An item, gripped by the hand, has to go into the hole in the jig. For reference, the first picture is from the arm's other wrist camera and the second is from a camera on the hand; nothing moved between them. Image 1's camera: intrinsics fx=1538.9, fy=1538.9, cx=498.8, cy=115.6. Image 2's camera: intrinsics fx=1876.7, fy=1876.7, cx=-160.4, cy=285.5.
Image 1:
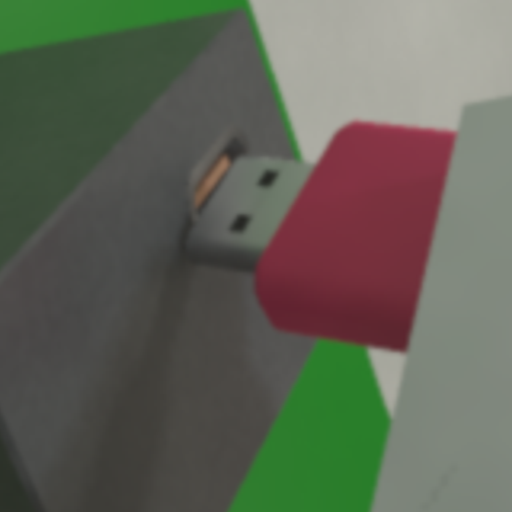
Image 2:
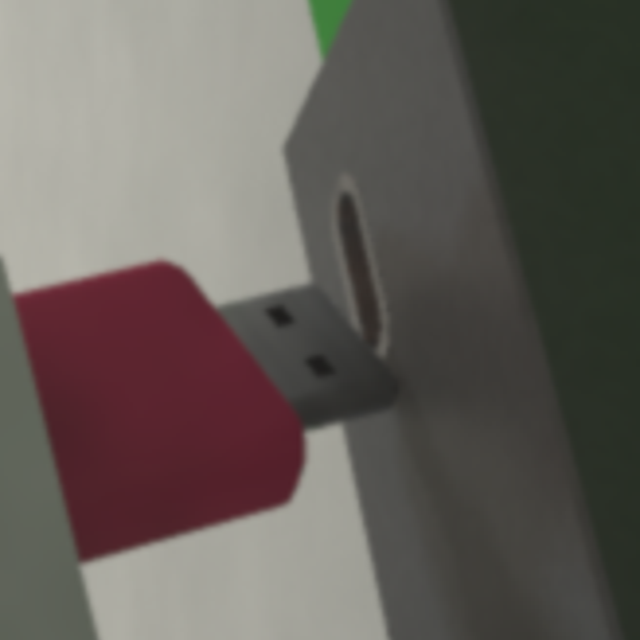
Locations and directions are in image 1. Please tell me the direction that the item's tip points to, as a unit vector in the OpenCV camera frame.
[-0.90, -0.09, 0.43]
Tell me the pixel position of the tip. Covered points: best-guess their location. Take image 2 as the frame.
(351, 344)
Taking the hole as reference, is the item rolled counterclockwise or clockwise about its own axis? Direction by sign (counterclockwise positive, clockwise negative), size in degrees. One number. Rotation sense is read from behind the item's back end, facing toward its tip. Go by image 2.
+20
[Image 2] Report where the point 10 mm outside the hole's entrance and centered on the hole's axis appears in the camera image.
(164, 280)
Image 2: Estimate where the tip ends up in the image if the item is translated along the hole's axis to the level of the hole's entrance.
(376, 342)
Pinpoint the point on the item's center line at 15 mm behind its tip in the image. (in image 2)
(81, 414)
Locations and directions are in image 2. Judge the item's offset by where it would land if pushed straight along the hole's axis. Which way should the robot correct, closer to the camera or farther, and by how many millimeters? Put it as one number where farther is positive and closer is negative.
+1.8 mm
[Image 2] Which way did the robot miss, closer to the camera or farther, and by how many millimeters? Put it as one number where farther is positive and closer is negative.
-1.8 mm
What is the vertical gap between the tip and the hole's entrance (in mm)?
1.3 mm
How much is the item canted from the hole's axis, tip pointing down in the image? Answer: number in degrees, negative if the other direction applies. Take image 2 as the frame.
-10
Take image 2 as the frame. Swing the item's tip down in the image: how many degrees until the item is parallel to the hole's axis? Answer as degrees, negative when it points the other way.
+10
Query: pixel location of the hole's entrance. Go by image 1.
(221, 180)
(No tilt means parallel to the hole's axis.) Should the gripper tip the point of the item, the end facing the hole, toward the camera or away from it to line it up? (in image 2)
Toward the camera
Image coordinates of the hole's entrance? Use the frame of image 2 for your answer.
(359, 270)
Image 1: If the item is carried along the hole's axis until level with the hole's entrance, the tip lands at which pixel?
(199, 210)
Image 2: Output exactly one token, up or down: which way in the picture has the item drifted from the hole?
down
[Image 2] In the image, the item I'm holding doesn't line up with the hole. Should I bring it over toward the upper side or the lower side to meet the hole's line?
upper
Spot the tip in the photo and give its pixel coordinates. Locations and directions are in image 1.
(217, 208)
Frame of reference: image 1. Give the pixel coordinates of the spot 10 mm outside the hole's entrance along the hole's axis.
(364, 158)
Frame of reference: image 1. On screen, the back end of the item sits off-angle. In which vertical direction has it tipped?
Down
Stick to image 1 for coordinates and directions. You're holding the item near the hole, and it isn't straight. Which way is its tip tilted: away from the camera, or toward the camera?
away
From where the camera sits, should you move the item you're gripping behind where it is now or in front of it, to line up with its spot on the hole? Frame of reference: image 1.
Behind
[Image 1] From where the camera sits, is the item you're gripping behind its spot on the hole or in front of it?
In front
